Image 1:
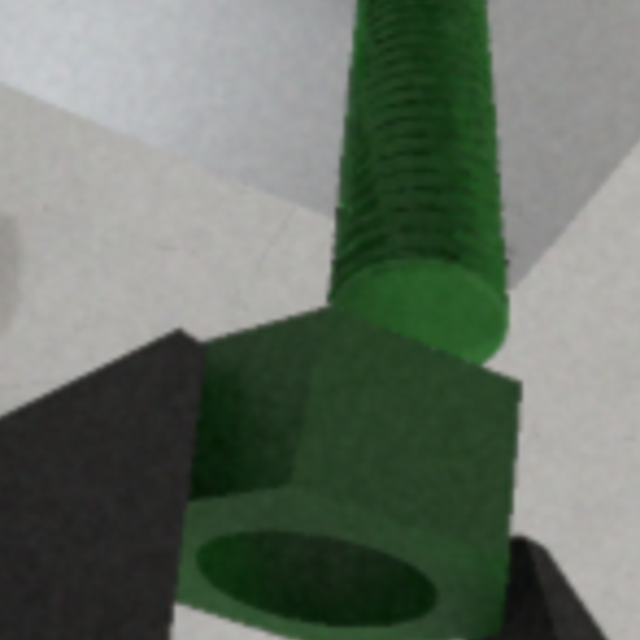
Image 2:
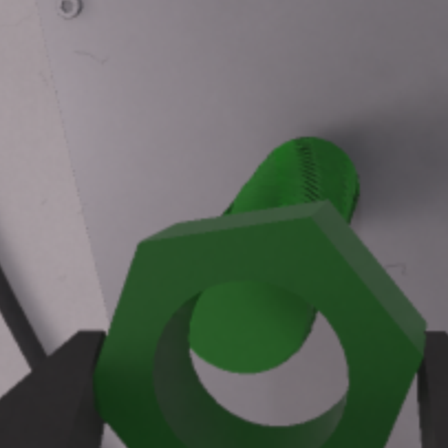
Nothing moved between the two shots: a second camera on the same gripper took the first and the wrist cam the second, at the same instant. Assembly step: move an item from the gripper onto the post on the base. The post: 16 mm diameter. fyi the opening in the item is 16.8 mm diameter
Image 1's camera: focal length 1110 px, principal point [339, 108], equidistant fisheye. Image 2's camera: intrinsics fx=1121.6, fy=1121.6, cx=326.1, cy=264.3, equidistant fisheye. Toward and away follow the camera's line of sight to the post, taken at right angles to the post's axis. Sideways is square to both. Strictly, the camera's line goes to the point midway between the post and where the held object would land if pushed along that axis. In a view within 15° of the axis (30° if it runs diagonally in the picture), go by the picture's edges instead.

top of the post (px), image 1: [417, 330]
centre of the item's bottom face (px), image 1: [346, 420]
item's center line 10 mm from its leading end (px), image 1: [324, 538]
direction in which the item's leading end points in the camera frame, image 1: [0.16, -0.67, 0.72]
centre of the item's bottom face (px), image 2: [274, 342]
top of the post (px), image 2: [239, 309]
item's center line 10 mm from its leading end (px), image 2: [256, 368]
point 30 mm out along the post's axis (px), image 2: [171, 433]
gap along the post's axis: 11.7 mm
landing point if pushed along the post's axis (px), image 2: [292, 301]
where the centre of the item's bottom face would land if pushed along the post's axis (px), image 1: [354, 308]
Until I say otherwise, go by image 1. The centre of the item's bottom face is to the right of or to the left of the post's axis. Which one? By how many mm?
5.3 mm left
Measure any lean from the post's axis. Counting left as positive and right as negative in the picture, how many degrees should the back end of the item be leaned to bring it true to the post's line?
-5.3°
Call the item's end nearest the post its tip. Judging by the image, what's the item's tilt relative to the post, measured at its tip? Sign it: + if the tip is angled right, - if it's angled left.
5.3°
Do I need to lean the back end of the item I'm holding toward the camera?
Yes.
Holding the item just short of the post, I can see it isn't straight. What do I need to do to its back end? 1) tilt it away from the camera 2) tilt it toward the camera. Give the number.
2
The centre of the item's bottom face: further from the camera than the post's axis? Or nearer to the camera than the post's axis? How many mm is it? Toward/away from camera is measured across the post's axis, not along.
2.4 mm nearer
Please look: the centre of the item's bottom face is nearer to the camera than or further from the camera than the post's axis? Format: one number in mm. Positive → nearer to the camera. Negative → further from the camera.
2.4
